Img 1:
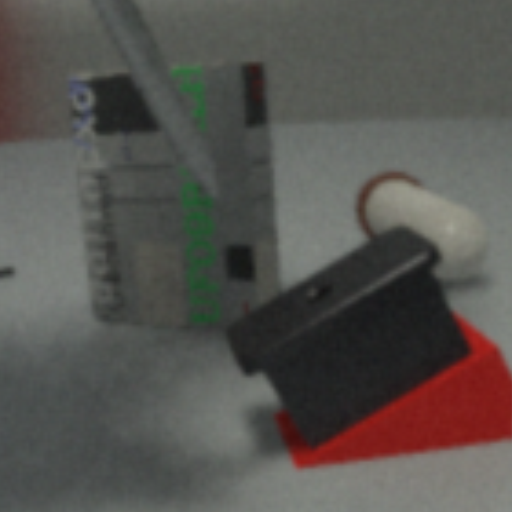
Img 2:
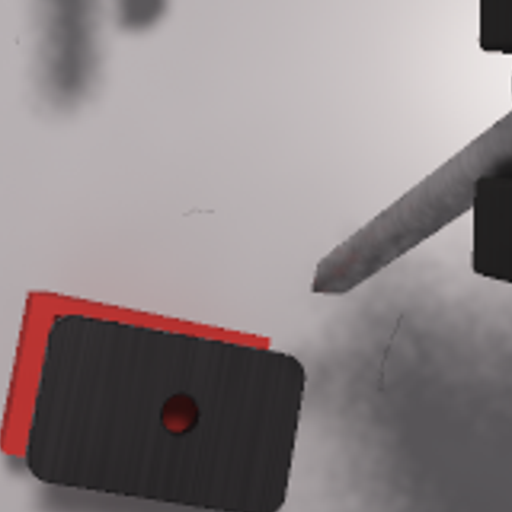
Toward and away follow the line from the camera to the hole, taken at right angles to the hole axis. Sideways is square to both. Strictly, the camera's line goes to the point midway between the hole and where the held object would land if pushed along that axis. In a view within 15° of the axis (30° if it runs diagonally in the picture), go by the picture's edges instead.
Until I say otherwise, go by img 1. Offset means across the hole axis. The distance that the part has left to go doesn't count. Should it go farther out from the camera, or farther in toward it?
Farther out from the camera, 25 mm.

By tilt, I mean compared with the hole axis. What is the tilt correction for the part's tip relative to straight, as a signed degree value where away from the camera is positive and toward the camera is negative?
-18°

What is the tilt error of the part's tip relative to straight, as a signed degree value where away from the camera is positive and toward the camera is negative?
+18°

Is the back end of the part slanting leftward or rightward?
It slants rightward.

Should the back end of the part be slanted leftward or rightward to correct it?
It should be slanted leftward.

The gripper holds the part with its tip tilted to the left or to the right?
The tip is tilted to the left.

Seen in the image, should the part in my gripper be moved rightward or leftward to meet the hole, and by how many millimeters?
Rightward, 7 mm
